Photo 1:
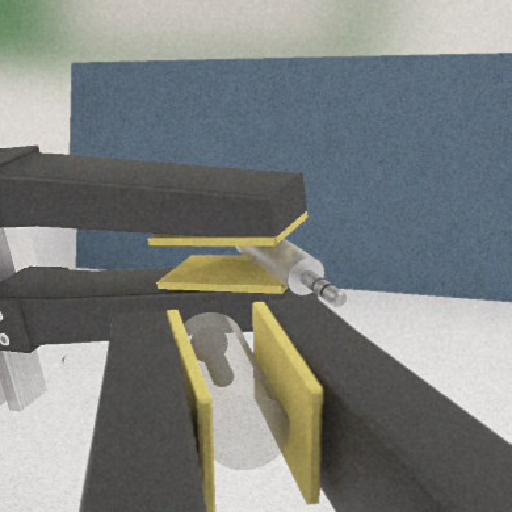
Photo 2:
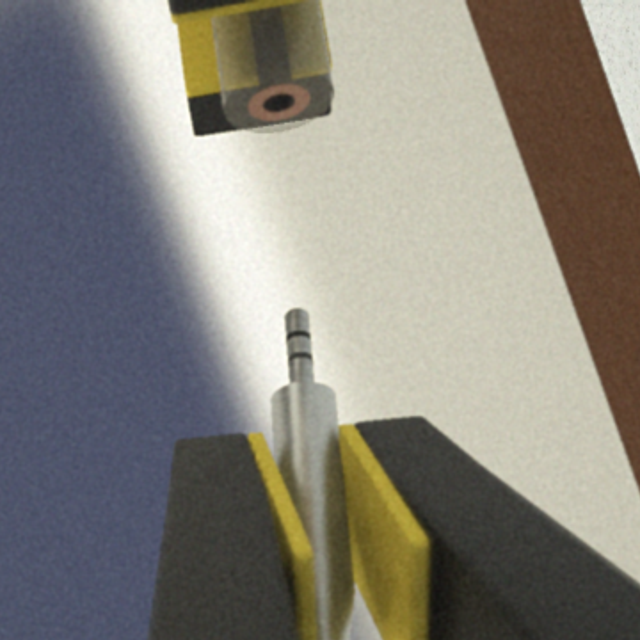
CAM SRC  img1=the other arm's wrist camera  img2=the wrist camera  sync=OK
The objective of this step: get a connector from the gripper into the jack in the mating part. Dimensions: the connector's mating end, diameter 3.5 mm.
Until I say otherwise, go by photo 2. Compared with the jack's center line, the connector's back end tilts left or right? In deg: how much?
3° left
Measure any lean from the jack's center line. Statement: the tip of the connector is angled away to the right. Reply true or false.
true
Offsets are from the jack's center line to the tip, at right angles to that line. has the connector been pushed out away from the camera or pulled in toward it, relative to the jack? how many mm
pushed out away from the camera, 29.6 mm
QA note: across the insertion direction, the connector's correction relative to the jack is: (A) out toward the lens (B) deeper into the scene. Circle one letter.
A
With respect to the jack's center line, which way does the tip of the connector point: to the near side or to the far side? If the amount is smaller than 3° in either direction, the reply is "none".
Far side
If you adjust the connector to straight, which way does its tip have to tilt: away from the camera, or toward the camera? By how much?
Toward the camera, 13 degrees
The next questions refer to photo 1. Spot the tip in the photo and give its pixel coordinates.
(340,300)
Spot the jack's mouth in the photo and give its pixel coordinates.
(208,344)
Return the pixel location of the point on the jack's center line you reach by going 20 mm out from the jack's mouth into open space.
(192,306)
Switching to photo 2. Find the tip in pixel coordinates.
(296,312)
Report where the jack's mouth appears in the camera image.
(278,102)
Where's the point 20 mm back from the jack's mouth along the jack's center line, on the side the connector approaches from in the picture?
(302,256)
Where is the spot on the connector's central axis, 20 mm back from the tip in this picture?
(306,437)
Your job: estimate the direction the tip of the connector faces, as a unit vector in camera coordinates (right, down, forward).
[0.00, -0.87, 0.49]
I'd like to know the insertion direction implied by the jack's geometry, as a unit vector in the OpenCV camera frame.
[-0.10, -0.95, 0.29]
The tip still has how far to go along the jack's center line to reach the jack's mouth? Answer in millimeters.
14.7 mm
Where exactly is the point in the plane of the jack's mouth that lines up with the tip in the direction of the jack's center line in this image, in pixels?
(281,218)
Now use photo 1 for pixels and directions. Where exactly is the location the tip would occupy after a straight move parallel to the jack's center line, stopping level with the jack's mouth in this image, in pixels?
(365,328)
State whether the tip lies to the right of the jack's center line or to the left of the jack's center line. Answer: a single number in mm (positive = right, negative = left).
+29.5
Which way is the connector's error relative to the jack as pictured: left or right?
Right
